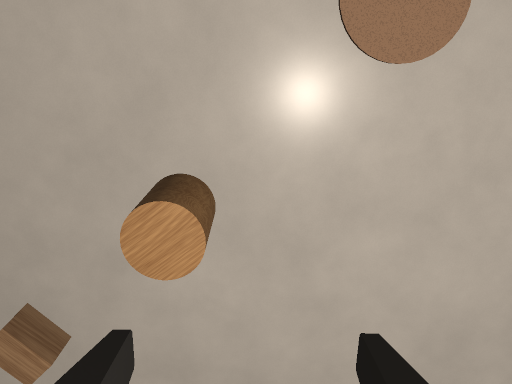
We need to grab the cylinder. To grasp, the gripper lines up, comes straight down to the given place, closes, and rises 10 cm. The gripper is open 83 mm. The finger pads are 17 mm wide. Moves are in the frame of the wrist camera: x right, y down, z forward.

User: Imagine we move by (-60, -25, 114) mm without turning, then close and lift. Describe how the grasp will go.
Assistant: It's held firmly, and lifts cleanly.

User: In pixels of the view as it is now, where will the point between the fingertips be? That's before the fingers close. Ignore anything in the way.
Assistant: (159, 242)

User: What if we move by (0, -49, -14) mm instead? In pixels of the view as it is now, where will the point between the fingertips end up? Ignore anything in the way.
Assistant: (245, 219)

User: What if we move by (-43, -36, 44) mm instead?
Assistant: (159, 238)

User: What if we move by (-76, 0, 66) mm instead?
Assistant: (108, 300)
